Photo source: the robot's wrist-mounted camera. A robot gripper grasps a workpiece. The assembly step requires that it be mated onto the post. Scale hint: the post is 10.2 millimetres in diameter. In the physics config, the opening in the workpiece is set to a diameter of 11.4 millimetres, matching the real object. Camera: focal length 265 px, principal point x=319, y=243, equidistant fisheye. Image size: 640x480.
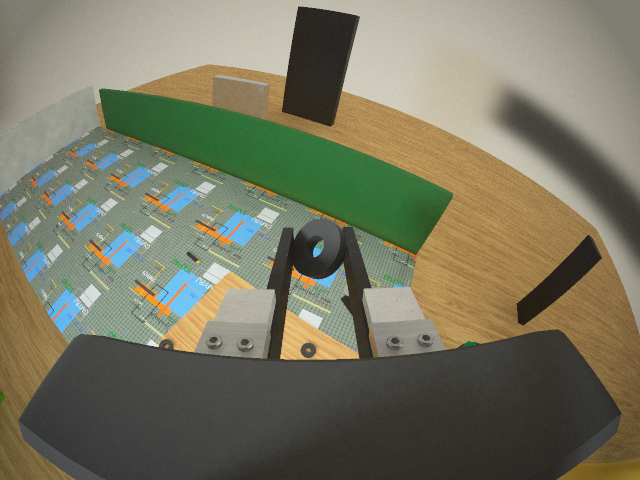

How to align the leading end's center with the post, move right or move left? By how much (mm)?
right, 5.9 mm
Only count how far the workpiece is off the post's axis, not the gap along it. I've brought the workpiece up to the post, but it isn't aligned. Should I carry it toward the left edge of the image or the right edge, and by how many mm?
The right edge, 5.9 mm
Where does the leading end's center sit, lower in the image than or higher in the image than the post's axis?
higher
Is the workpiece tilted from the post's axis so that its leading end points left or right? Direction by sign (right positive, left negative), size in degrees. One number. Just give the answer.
20.8
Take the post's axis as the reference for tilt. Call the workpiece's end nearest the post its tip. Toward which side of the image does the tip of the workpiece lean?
Right
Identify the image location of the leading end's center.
x=322, y=250
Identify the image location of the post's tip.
x=351, y=289
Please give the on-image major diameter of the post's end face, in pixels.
15 px
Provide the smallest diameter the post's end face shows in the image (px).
14 px
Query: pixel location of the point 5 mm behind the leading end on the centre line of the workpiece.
x=316, y=247
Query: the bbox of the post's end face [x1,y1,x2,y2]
[343, 282, 358, 296]
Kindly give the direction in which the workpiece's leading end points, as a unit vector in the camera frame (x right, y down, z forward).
[0.58, 0.32, 0.75]
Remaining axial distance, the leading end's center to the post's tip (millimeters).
Can't tell exactly from this far: about 53 to 72 mm. A closer look would help.
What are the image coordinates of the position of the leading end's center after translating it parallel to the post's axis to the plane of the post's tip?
x=342, y=281
